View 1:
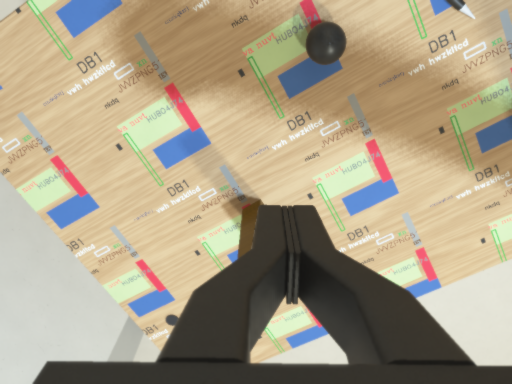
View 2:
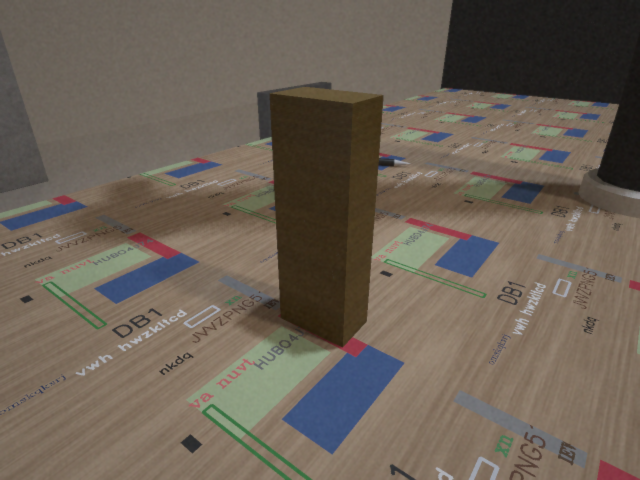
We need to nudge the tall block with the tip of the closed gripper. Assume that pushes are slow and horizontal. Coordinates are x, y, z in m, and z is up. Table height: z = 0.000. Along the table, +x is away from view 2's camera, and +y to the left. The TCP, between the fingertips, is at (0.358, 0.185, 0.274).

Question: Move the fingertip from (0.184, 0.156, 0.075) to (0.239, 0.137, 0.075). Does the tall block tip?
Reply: Yes.
